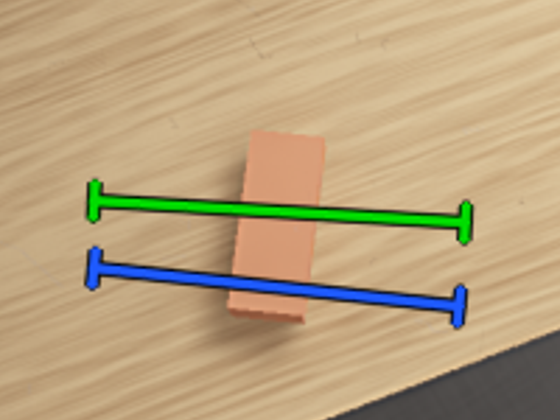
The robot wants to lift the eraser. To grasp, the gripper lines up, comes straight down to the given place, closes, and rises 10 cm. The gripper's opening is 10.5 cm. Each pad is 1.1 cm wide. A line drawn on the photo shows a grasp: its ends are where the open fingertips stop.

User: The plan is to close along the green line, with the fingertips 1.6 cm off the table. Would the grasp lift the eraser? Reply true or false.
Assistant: false
